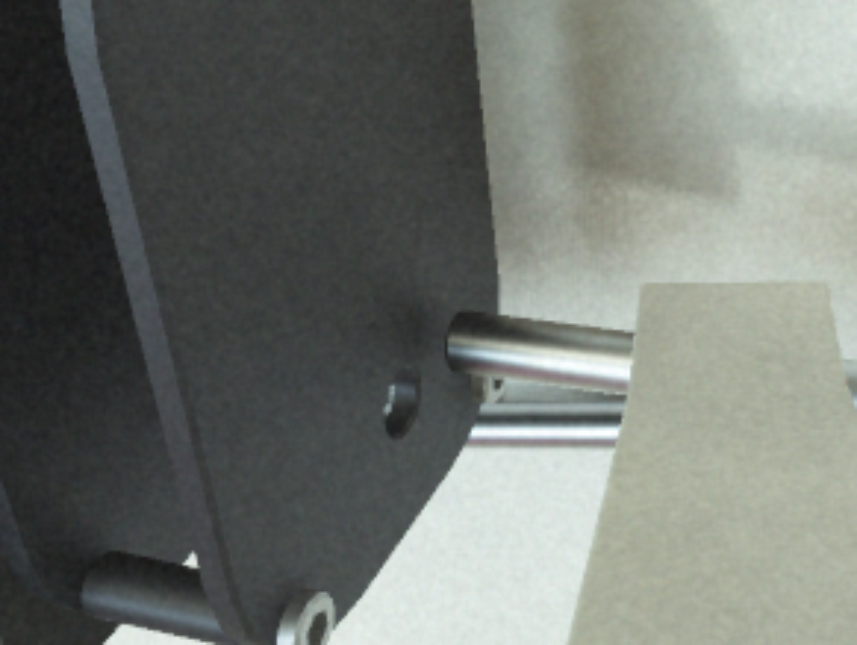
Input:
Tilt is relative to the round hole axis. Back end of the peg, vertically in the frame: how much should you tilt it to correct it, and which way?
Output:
2°, down
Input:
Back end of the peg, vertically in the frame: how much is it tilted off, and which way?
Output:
2°, up
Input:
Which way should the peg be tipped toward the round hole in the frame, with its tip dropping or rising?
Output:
rising
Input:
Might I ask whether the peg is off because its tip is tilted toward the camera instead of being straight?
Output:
Yes
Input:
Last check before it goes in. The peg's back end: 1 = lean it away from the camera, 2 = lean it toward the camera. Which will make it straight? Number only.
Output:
2
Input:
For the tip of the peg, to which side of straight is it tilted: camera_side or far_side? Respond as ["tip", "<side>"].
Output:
["tip", "camera_side"]
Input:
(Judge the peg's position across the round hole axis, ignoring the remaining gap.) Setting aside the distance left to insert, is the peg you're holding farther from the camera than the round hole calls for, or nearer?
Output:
Farther
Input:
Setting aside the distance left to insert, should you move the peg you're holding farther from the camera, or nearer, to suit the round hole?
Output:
Nearer
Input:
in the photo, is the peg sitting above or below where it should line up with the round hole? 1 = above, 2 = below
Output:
1
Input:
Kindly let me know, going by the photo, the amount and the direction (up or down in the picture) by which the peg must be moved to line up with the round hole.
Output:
Down, 5.8 mm
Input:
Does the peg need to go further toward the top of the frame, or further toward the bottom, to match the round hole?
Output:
Further toward the bottom
